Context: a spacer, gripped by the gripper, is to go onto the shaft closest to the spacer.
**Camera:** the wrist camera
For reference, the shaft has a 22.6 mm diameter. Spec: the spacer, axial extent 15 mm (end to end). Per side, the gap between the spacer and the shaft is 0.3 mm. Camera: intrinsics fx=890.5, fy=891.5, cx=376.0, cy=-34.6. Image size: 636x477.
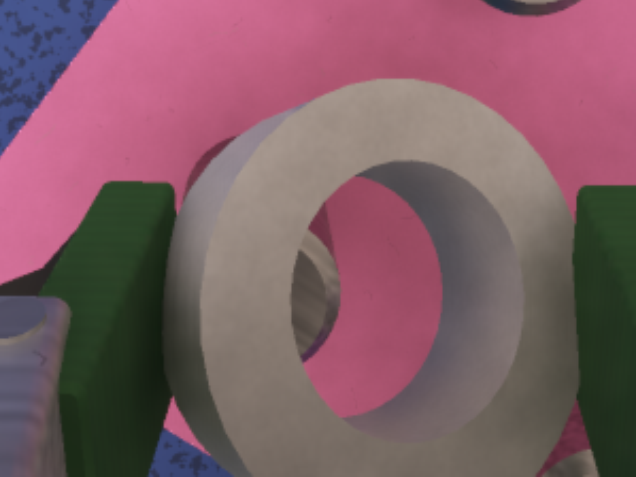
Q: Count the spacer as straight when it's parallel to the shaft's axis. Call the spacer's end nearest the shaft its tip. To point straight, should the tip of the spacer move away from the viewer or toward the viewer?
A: toward
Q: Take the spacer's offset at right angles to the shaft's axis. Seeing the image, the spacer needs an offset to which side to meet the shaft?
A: The left
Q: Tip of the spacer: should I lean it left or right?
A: Right.
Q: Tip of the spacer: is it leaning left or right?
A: Left.
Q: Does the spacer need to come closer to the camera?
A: No.
